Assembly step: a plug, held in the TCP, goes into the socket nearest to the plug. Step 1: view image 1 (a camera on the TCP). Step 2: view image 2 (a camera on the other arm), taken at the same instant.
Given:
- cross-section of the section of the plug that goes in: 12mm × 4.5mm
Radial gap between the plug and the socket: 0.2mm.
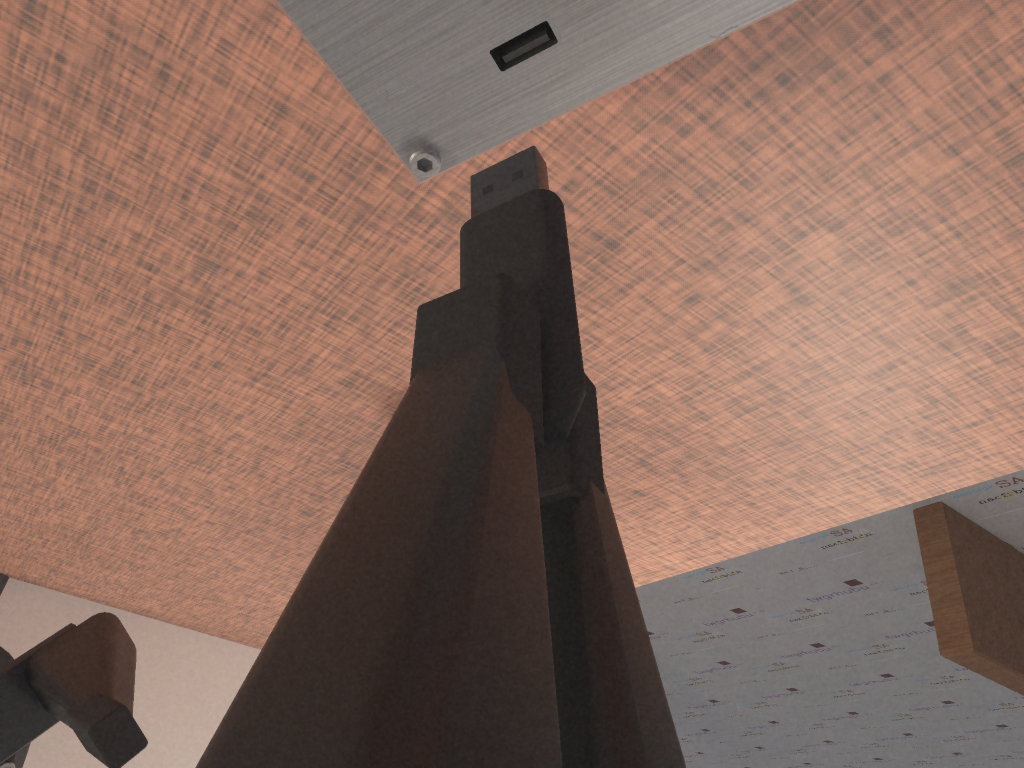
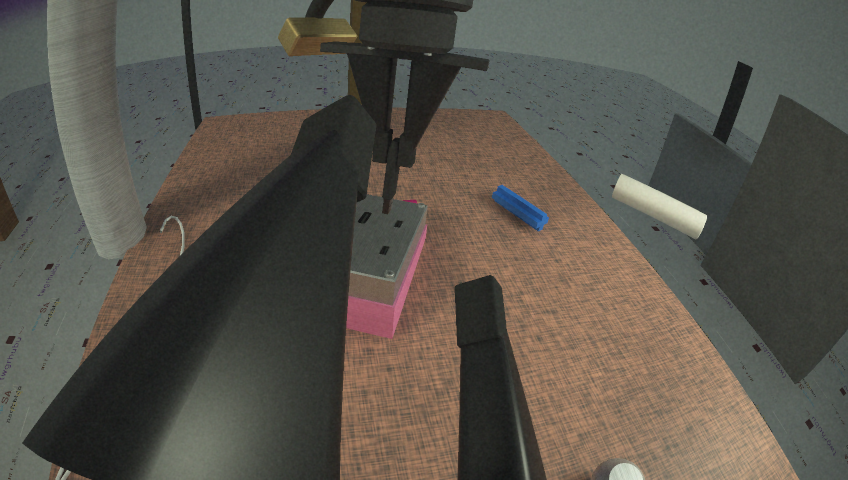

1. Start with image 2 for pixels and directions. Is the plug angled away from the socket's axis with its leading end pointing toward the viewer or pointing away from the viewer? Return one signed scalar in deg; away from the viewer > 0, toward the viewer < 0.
-1
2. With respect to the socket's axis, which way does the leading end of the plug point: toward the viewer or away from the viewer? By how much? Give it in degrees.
Toward, 1 degree
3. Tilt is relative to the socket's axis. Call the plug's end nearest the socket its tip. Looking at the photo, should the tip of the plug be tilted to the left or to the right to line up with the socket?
To the right.
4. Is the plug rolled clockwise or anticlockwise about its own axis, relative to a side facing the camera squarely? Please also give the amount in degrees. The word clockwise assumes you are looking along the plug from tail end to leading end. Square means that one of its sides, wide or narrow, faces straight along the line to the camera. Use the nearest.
Unclear from this view: somewhere between 17 degrees clockwise and 12 degrees anticlockwise. A closer look or another angle would help.
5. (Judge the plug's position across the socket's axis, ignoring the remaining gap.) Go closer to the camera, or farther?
Farther.
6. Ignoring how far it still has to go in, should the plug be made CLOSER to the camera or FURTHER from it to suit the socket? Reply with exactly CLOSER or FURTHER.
FURTHER
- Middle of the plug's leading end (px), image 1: (508, 169)
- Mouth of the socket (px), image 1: (523, 46)
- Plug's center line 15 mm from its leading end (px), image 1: (511, 232)
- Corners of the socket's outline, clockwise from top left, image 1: (488, 51), (546, 19), (558, 42), (501, 72)
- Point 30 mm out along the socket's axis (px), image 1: (525, 140)
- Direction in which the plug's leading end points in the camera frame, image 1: [-0.04, -0.80, 0.60]
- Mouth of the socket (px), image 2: (384, 250)
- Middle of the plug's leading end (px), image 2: (387, 210)
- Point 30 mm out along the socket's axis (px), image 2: (387, 215)
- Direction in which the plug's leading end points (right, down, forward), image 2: [-0.16, 0.86, 0.48]
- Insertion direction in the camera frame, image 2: [-0.12, 0.86, 0.50]
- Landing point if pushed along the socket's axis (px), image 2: (383, 252)
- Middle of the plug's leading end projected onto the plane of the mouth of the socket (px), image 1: (508, 56)
